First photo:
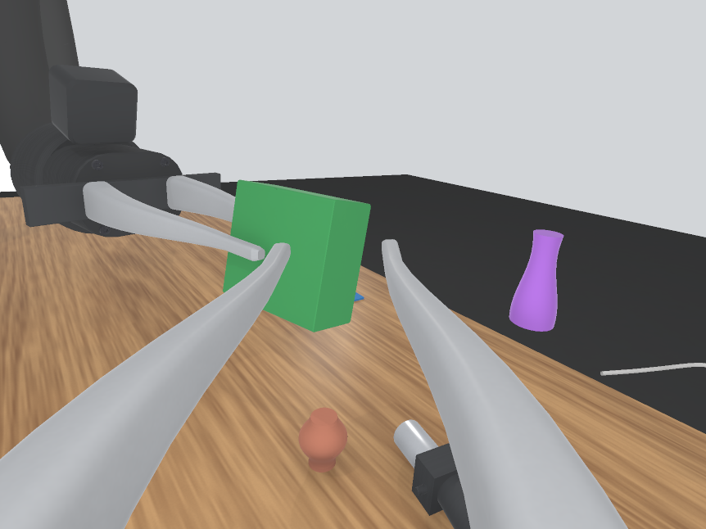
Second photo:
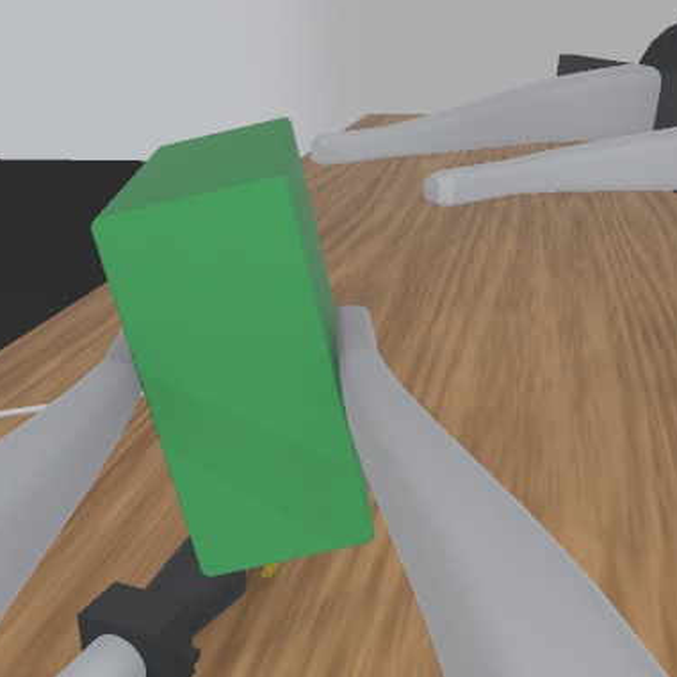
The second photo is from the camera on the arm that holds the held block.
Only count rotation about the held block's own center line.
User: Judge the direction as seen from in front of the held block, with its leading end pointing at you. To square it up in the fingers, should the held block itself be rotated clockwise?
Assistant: no
